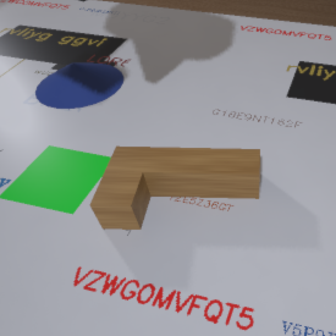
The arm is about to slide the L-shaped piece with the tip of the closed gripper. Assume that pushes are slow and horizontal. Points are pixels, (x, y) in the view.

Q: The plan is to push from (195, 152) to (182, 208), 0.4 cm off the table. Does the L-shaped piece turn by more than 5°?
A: Yes
